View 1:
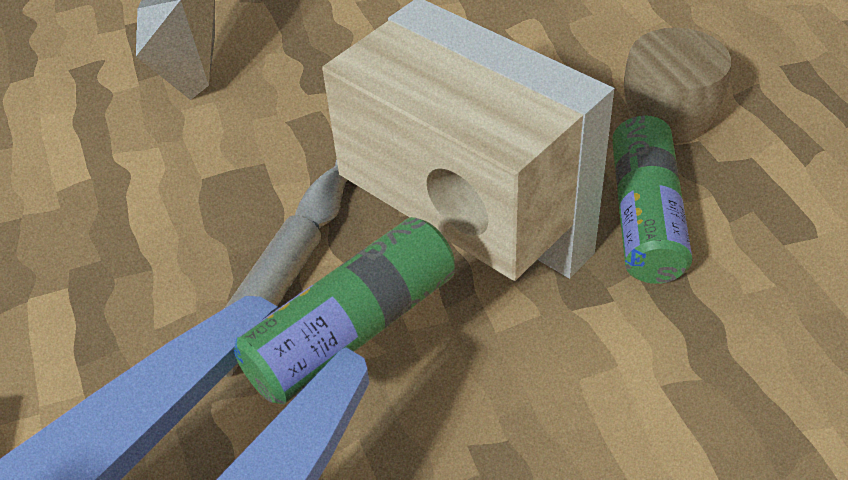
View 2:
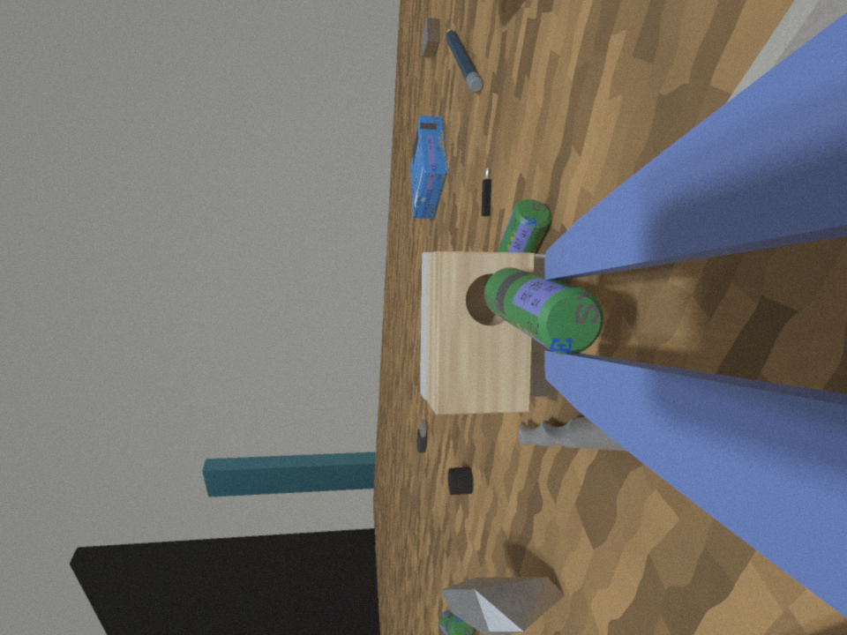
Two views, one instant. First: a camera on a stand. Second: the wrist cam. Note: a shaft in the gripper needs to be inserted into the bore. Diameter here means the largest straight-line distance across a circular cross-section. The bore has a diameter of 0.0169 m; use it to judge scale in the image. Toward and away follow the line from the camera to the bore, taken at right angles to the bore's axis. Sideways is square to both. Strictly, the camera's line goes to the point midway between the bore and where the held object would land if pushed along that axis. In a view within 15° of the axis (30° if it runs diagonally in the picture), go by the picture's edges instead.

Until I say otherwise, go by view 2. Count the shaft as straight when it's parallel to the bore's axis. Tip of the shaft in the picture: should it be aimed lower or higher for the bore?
lower
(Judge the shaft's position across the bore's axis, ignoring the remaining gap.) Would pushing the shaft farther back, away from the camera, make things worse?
Yes
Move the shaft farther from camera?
No
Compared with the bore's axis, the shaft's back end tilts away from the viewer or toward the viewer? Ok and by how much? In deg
1 degree away
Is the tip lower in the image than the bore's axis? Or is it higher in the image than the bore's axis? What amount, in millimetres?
3.2 mm higher
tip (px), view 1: [433, 245]
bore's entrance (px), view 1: [456, 202]
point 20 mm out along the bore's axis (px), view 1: [391, 258]
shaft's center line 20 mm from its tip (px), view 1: [358, 299]
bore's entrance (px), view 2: [491, 299]
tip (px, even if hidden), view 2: [507, 291]
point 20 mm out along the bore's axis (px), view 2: [511, 304]
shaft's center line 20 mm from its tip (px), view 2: [531, 303]
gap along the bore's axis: 10.9 mm
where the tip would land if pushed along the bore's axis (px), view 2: [496, 290]
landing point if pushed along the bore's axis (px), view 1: [468, 214]
